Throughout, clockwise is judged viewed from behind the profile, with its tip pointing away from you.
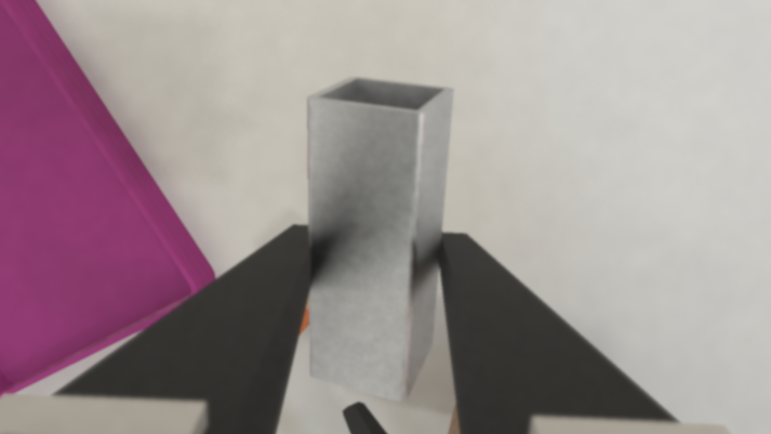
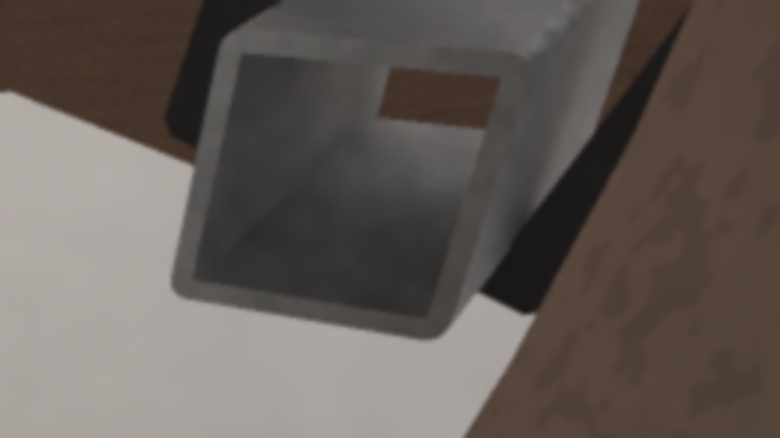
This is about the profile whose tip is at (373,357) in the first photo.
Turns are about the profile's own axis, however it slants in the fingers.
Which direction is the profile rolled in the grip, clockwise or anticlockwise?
Clockwise
